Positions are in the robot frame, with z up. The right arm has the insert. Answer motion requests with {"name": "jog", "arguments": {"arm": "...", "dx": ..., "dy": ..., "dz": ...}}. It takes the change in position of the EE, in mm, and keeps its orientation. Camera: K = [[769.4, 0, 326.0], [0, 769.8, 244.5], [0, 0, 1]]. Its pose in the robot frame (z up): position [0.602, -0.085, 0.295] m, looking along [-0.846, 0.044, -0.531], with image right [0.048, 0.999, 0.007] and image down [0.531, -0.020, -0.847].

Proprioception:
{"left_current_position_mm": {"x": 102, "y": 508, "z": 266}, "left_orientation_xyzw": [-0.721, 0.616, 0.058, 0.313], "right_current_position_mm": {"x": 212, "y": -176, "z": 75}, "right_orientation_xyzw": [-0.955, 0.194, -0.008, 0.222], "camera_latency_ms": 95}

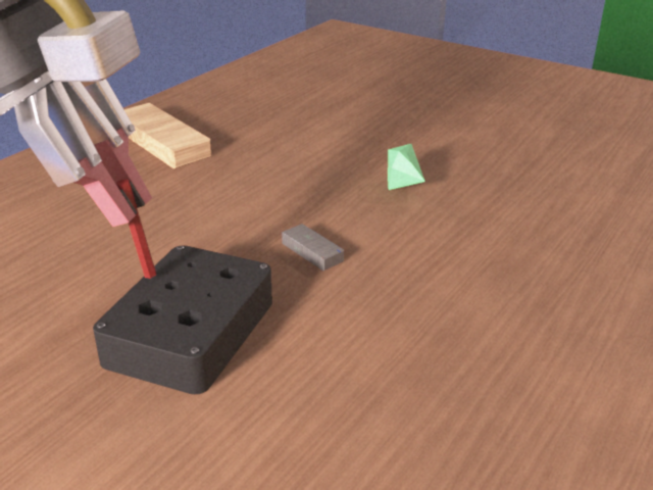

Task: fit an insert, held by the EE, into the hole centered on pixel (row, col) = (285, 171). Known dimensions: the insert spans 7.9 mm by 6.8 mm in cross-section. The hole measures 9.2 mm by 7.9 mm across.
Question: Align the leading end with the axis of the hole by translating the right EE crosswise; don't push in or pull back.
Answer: {"name": "jog", "arguments": {"arm": "right", "dx": 7, "dy": 13, "dz": 0}}

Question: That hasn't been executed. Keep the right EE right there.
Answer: {"name": "jog", "arguments": {"arm": "right", "dx": 0, "dy": 0, "dz": 0}}
